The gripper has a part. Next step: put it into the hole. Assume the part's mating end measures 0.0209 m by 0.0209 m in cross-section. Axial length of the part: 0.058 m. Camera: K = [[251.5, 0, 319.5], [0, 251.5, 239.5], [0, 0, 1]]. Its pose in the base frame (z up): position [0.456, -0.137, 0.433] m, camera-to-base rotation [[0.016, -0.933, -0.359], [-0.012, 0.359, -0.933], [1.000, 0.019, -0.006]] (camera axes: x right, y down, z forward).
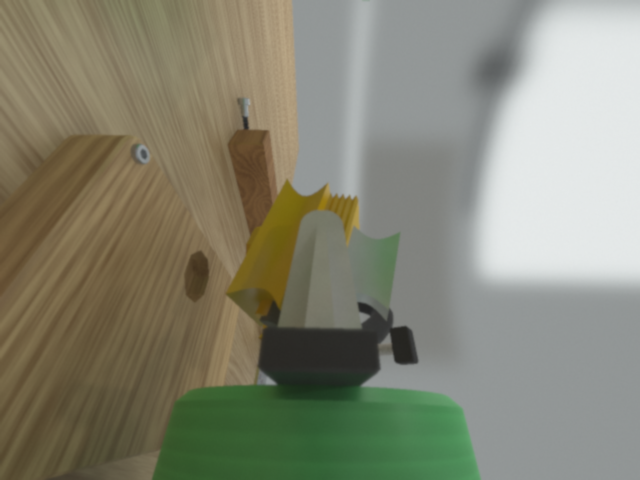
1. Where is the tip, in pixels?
[258, 249]
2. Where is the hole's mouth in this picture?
[197, 275]
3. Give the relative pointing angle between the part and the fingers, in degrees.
74°
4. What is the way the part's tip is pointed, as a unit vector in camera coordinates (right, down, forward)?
[-0.95, -0.15, 0.28]
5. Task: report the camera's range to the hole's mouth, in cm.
12.3 cm
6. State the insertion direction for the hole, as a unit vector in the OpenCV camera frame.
[-1.00, -0.02, 0.01]
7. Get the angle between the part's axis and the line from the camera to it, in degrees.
61°
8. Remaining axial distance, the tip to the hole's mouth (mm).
25.9 mm
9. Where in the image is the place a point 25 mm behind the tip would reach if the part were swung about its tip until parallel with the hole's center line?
[314, 250]
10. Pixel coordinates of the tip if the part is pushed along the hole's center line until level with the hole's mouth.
[200, 247]
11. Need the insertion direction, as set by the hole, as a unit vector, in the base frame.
[0.00, 0.00, -1.00]
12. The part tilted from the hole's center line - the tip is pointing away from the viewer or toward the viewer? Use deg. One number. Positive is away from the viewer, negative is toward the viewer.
15
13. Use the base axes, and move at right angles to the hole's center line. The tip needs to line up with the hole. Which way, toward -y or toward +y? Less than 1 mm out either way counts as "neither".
+y
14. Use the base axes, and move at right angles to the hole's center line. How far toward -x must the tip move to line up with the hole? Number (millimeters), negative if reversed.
10.6
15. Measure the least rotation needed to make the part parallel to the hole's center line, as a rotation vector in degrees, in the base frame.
[18, 2, 0]
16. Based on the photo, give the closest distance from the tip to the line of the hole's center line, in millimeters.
12.4 mm
